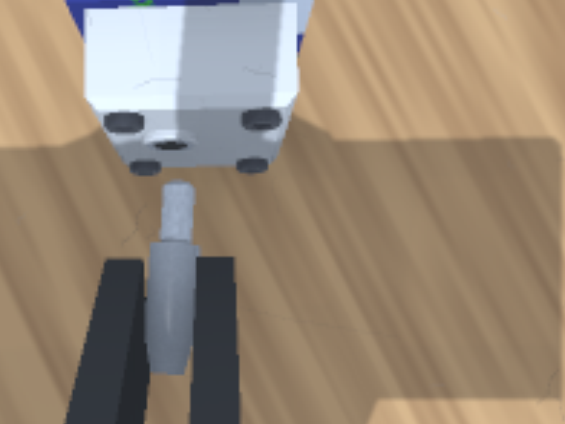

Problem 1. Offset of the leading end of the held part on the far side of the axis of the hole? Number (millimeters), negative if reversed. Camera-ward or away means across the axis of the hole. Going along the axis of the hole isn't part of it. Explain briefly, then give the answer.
Leading end at x=179, y=182, hole at x=170, y=145
Gap along the axis ≈ 8.0 mm
Pushed straight in, it lands at x=178, y=137
Its miss has a component of 8.3 px toward the camera
Scale that way ≈ 1.44 px/mm
Offset = 8.3 / 1.44 = 5.8 mm
Answer: -5.8
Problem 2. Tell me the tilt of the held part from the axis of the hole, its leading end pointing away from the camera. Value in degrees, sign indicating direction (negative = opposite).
0
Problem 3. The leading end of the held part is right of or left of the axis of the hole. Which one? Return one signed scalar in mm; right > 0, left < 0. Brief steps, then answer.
Leading end at x=179, y=182, hole at x=170, y=145
Gap along the axis ≈ 8.0 mm
Pushed straight in, it lands at x=178, y=137
Its miss has a component of 8.4 px right
Scale that way ≈ 5.58 px/mm
Offset = 8.4 / 5.58 = 1.5 mm
Answer: 1.5
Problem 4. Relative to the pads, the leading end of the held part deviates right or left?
Right
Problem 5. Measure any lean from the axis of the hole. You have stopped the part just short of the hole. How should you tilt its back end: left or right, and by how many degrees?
Right, 4°
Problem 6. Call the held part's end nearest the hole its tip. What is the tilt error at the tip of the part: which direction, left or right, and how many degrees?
Right, 4°
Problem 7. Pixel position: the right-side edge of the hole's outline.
x=187, y=145
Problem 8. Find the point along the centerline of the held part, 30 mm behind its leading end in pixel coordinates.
x=168, y=355
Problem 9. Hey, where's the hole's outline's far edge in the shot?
x=170, y=150
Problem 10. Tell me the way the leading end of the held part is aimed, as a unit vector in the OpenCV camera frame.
[0.06, -1.00, 0.07]
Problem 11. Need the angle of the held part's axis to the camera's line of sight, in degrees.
78 degrees
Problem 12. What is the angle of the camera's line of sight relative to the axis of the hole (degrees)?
76 degrees
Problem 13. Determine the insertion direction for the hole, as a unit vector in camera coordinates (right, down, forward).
[-0.01, -1.00, 0.06]
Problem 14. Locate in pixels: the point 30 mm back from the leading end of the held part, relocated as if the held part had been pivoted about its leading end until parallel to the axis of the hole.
x=181, y=355
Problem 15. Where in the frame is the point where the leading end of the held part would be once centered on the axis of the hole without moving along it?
x=171, y=189
